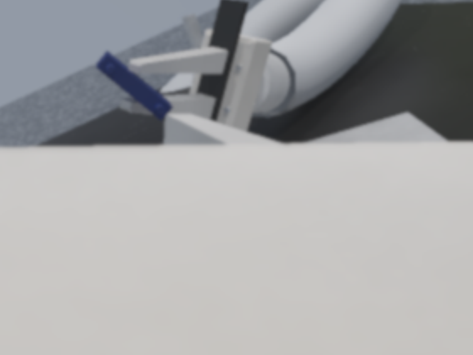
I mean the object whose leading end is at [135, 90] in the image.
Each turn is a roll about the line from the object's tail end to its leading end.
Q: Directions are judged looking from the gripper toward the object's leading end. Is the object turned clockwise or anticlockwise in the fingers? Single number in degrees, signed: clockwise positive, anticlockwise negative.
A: -29
